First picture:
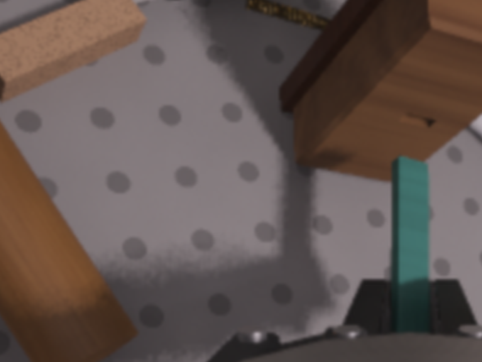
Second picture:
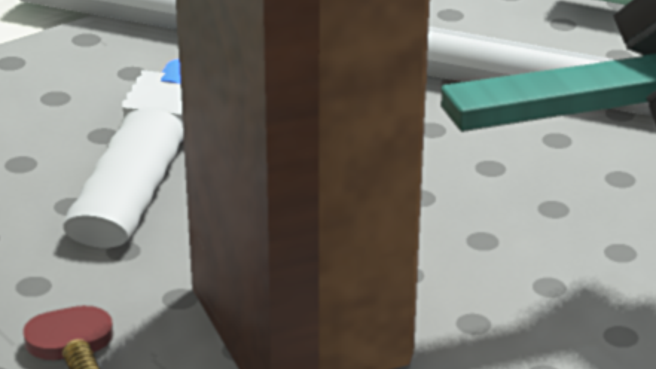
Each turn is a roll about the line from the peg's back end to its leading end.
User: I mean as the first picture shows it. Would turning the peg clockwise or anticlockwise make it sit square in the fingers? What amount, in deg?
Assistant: anticlockwise, 31 degrees
